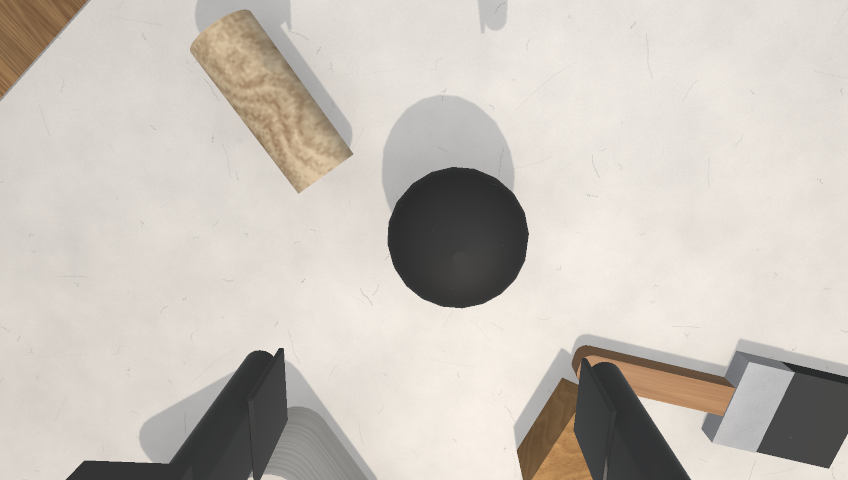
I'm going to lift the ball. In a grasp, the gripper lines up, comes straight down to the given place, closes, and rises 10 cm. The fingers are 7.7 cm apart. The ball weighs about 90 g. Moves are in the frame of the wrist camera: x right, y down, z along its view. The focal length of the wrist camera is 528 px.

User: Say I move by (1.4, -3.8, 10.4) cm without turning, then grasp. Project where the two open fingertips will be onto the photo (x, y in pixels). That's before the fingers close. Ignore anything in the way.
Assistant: (375, 240) and (542, 245)

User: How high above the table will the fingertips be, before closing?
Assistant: 4.0 cm

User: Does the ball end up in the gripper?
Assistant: Yes.

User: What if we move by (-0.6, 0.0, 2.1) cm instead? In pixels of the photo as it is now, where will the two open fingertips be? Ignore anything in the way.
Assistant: (285, 365) and (537, 374)

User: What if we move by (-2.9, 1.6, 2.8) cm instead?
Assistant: (217, 411) and (458, 420)

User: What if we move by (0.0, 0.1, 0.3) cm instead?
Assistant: (288, 384) and (574, 394)

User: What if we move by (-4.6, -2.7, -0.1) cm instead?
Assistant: (109, 282) and (401, 291)

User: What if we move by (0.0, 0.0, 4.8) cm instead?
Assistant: (321, 348) and (538, 355)

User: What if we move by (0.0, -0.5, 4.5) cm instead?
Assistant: (319, 334) and (539, 341)

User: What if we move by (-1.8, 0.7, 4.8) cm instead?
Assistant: (272, 368) and (487, 375)

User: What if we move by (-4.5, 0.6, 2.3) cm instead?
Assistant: (160, 384) and (408, 392)
